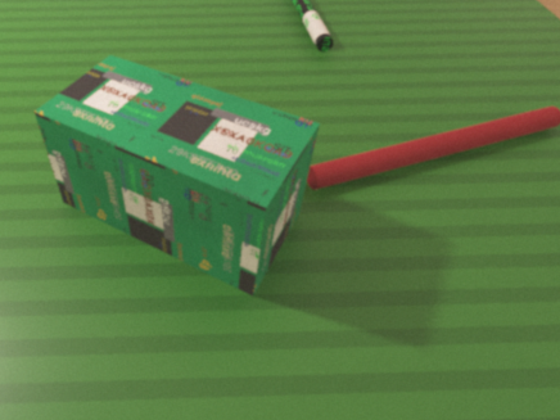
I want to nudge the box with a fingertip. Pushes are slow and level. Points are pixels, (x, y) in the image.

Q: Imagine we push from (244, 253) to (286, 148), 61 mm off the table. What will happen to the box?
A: It slides, and turns counterclockwise by about 35° (seen from above).
